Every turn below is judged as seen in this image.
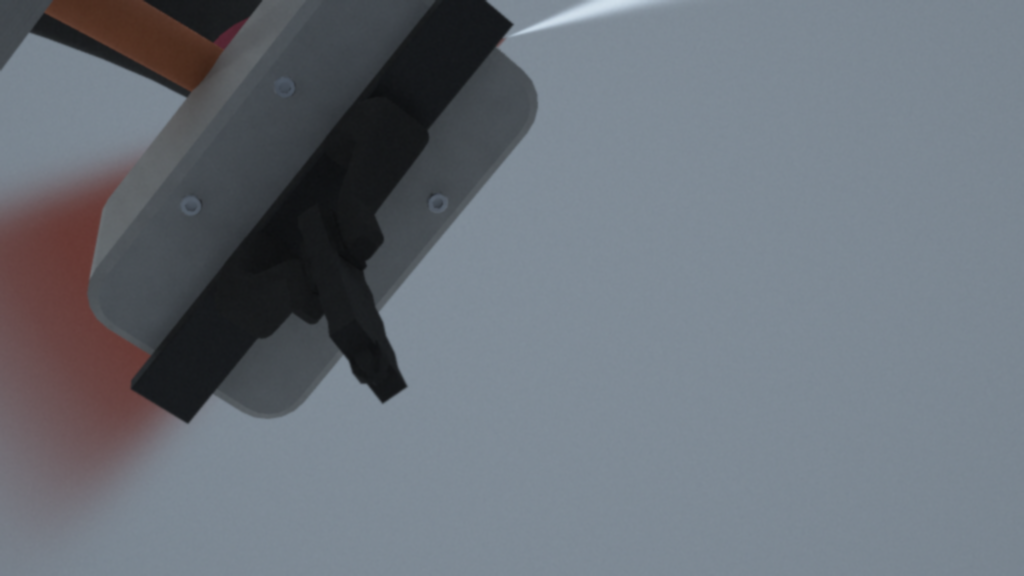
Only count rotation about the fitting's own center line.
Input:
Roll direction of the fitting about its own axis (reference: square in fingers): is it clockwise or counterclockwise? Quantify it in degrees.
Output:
clockwise, 17.2°

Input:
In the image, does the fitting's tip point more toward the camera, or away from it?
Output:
toward
